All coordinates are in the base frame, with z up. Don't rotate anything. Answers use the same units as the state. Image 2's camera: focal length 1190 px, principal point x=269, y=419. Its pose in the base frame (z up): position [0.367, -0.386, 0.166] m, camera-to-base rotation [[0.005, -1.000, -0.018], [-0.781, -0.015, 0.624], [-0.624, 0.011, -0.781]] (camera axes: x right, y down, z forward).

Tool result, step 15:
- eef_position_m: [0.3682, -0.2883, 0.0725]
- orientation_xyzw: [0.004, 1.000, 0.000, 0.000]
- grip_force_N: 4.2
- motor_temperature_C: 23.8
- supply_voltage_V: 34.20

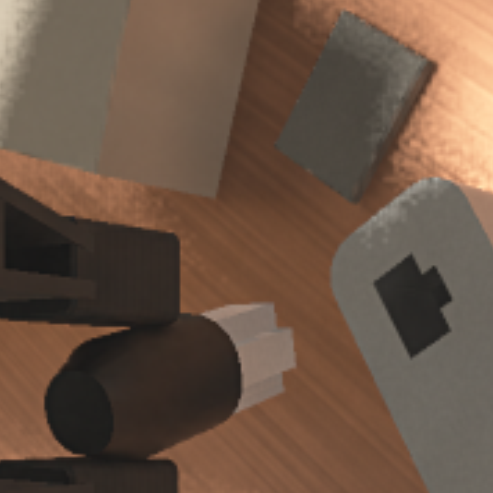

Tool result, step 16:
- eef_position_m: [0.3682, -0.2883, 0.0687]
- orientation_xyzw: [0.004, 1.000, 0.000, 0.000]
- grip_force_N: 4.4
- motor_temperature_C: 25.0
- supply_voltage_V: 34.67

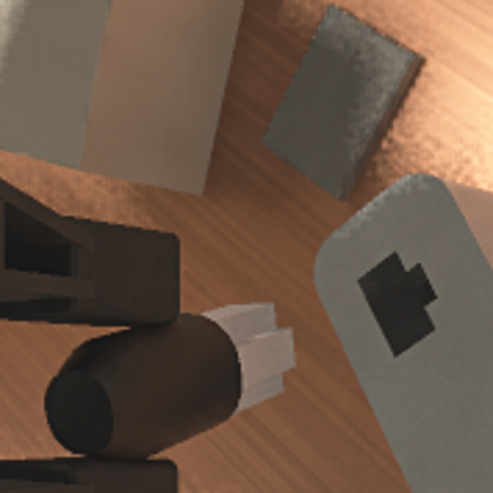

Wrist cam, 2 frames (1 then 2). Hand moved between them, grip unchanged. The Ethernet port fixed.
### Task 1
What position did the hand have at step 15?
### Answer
[0.3682, -0.2883, 0.0725]

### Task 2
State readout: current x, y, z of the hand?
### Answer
[0.3682, -0.2883, 0.0687]
